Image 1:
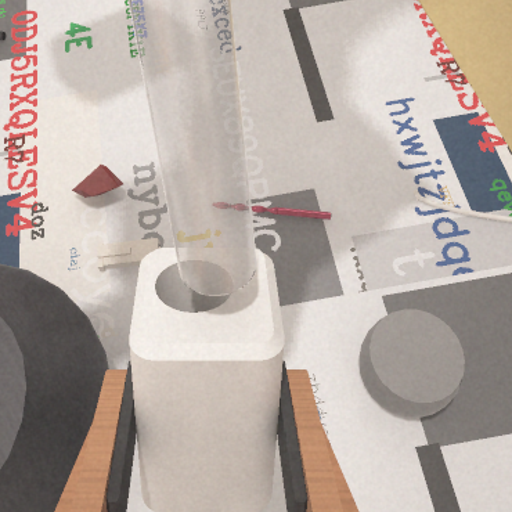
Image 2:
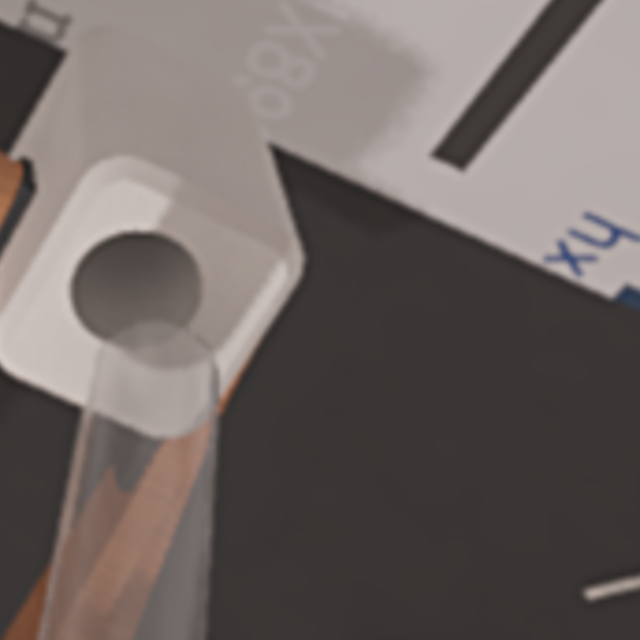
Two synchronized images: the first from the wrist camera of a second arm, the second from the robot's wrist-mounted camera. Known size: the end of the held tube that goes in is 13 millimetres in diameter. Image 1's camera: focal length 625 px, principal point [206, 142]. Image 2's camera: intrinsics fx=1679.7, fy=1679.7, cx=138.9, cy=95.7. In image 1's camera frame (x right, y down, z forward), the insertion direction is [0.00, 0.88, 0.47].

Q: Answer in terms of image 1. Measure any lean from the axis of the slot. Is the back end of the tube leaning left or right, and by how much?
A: Left, 6.6°

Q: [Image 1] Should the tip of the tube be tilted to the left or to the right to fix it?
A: The tip should be tilted to the left.

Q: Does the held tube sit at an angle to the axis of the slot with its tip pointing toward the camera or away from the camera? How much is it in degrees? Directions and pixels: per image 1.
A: 3.5 degrees away

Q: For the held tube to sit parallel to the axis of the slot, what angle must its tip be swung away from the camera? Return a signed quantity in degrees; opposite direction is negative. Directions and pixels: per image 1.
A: -3.5

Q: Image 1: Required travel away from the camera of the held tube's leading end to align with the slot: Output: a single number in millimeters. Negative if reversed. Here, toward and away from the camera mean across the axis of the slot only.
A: +4

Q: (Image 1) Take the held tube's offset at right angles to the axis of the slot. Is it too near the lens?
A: Yes

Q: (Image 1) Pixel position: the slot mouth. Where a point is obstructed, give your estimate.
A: [194, 284]

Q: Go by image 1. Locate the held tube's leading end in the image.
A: [218, 270]

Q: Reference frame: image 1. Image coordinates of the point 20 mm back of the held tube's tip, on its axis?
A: [204, 172]

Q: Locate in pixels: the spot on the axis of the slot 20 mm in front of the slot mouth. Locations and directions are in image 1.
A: [192, 190]

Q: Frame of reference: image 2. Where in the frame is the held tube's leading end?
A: [155, 373]

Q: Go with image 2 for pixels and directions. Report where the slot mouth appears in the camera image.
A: [136, 290]

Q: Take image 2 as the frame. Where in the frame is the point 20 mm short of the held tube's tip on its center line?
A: [141, 488]

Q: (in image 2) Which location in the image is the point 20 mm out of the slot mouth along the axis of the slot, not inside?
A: [148, 393]

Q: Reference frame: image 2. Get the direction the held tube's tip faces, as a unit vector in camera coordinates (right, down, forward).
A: [0.07, -0.37, 0.93]

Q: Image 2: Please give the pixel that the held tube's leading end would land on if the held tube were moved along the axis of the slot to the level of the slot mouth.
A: [151, 338]

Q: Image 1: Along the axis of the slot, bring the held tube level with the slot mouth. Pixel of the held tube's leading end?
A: [218, 301]
